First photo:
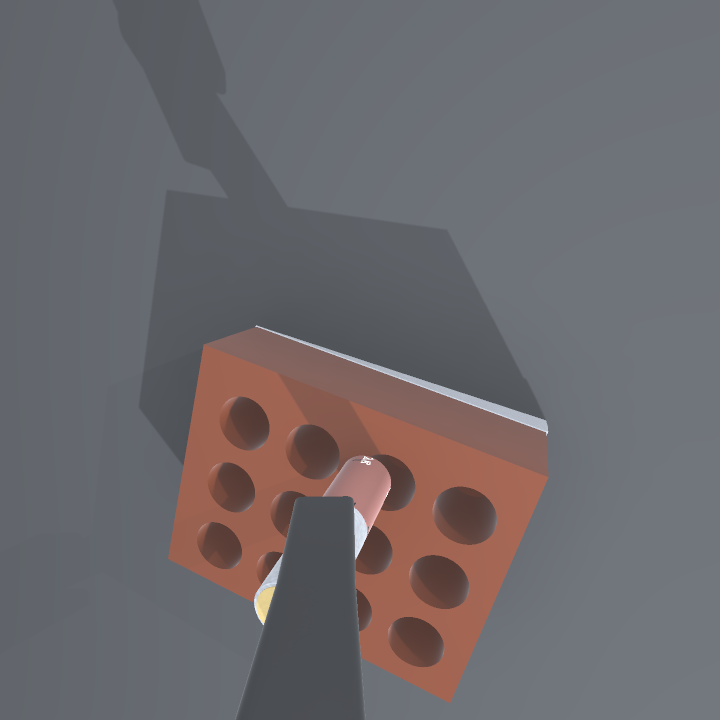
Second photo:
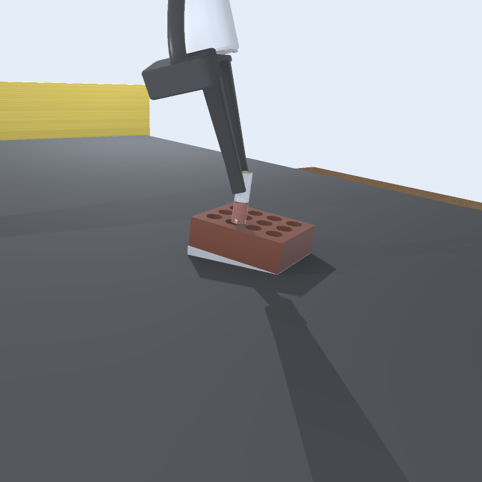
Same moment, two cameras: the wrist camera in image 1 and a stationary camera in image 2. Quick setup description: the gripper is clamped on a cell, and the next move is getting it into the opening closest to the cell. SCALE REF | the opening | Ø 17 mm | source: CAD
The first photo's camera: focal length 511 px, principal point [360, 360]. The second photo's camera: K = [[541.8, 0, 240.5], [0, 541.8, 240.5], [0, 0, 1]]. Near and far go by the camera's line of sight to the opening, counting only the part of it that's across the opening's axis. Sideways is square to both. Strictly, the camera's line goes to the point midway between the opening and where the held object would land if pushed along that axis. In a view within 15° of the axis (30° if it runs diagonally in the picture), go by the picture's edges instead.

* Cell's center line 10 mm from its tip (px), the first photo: [354, 497]
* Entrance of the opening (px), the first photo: [385, 483]
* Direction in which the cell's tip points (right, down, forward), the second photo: [-0.14, 0.96, 0.25]
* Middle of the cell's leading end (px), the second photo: [238, 222]
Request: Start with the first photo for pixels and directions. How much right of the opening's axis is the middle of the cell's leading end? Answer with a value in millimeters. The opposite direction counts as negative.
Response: -5
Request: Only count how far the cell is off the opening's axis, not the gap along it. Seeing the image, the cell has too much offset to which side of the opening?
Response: The left
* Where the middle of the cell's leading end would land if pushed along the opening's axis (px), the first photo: [367, 476]
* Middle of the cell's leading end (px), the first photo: [366, 477]
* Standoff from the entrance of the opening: 1 mm
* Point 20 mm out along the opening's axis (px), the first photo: [362, 520]
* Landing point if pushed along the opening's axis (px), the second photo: [238, 223]
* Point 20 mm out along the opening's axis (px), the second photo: [235, 202]
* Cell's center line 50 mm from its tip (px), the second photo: [245, 172]
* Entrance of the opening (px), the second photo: [233, 222]
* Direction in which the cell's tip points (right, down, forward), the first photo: [0.32, -0.32, 0.89]
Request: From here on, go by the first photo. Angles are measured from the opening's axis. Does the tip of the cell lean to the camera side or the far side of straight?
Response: It leans to the camera side, by 4°.
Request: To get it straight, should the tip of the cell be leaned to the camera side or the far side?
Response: Lean it 4° to the far side.
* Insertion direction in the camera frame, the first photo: [0.32, -0.23, 0.92]
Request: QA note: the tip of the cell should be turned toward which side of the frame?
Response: Right
